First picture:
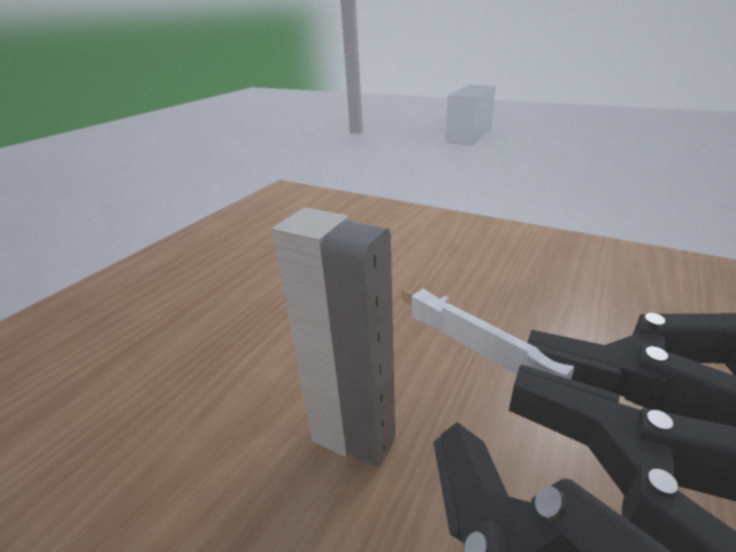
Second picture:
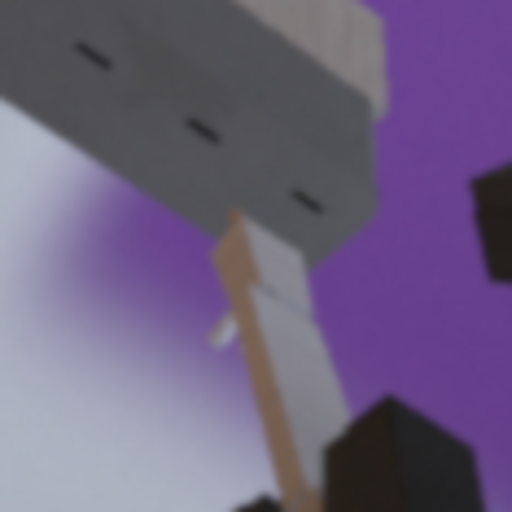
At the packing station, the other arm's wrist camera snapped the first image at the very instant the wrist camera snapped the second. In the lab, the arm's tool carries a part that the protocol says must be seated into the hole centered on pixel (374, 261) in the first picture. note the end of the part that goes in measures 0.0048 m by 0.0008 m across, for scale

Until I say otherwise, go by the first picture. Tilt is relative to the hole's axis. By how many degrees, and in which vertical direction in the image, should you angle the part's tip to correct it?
11° down

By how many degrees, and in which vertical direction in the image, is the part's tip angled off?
11° up

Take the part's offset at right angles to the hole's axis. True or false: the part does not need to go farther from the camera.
True

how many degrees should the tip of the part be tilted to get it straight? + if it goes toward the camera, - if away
+16°

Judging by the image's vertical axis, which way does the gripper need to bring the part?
Up

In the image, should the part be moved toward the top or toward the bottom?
Top
